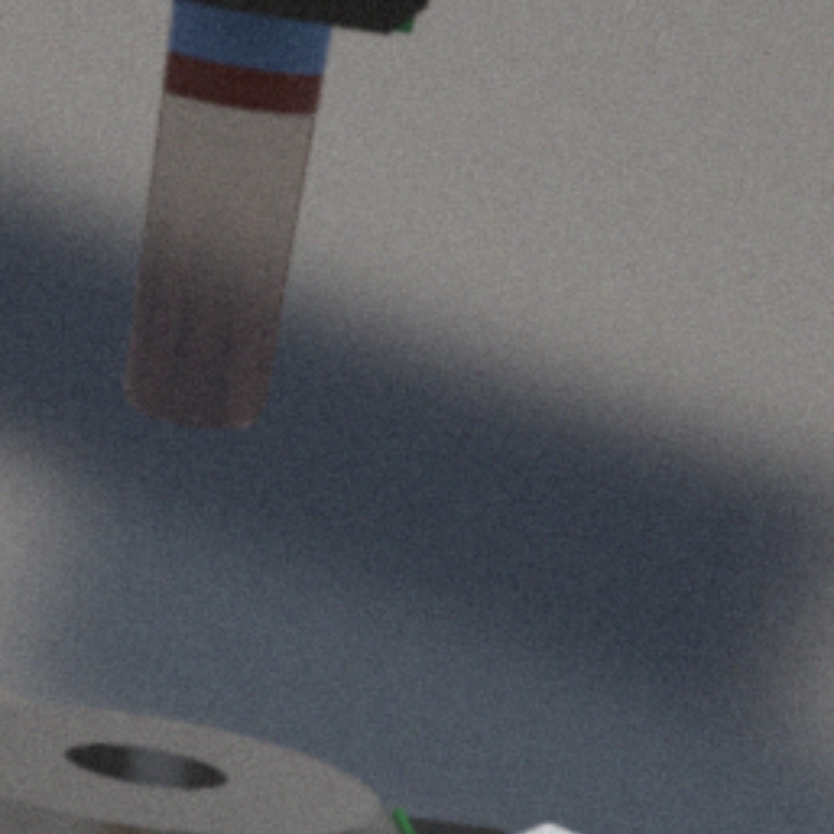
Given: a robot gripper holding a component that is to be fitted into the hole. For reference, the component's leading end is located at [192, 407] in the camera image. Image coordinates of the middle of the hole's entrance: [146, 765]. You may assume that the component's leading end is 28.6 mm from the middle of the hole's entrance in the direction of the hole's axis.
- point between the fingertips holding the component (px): [258, 3]
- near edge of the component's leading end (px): [189, 426]
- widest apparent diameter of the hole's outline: 165 px
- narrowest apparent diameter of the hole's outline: 38 px
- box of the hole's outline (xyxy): [64, 743, 227, 789]
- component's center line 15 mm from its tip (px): [222, 214]
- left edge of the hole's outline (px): [64, 752]
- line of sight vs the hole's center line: 77 degrees
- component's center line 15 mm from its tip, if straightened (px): [223, 213]
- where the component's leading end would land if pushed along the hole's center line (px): [137, 746]
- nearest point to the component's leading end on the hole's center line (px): [204, 408]
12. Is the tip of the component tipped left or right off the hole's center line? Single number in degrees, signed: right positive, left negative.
0
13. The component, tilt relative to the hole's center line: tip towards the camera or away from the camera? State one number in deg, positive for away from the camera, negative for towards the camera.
+17
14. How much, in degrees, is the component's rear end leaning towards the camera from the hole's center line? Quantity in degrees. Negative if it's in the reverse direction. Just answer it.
+17
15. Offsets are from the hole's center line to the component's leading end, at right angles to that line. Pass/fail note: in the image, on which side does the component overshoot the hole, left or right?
Left
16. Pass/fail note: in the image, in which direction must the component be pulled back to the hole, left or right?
Right
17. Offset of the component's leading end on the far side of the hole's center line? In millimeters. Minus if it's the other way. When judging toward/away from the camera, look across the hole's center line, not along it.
+6.6
